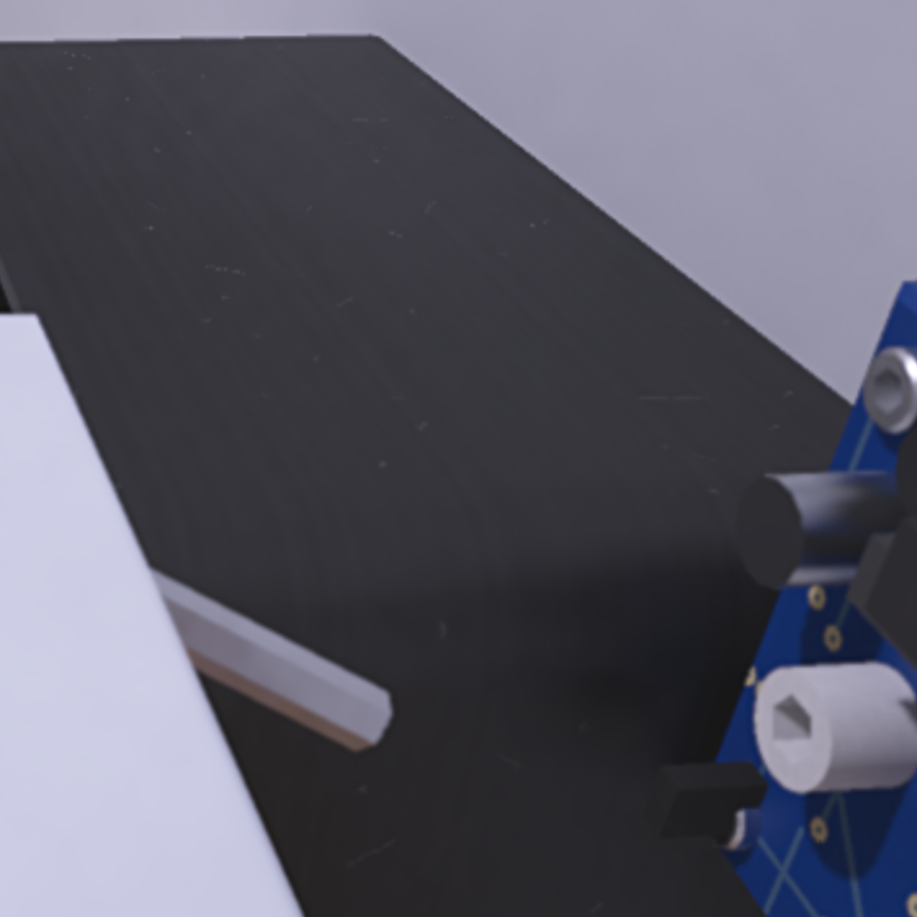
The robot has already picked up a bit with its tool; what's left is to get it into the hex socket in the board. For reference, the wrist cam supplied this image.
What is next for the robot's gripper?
Swing the bit's back end 28.2° toward the bottom of the picture and 9.6° away from the viewer, pivoting on its tip. Twist it 2.5° anticlockwise, as seen from its back end. Shift the bit 2.0 mm toward the bottom of the picture and 2.5 mm toward the viewer. Then slide it straight in.
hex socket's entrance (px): (792, 729)
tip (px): (375, 723)
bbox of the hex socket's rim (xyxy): [772, 695, 811, 763]
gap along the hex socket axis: 29.3 mm
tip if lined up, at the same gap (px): (391, 752)
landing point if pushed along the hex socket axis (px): (767, 702)
